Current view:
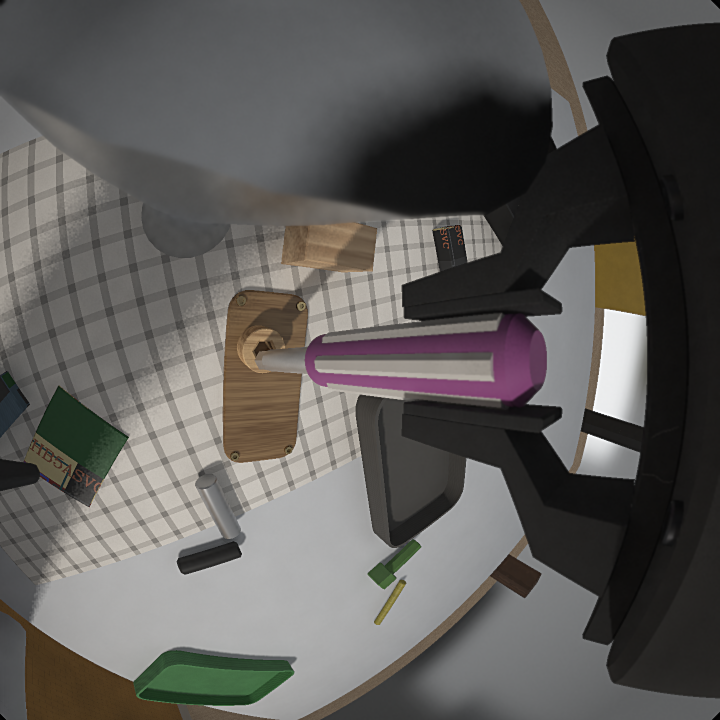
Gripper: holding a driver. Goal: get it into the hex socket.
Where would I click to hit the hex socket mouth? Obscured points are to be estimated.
[264, 351]

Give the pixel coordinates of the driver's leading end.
[263, 360]

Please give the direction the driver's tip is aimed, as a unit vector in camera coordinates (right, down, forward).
[-0.63, 0.00, 0.78]

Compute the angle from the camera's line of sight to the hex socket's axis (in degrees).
21

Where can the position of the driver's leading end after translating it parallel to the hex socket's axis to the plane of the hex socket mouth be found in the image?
[261, 358]

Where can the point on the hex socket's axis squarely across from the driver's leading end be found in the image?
[267, 352]

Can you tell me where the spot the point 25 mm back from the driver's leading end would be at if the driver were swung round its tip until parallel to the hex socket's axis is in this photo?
[283, 374]

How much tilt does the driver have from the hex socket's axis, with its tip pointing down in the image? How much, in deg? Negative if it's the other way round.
12

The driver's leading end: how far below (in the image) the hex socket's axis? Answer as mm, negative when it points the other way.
3.3

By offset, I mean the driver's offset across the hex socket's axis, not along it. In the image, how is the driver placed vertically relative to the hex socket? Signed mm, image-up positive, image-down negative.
-3.3 mm
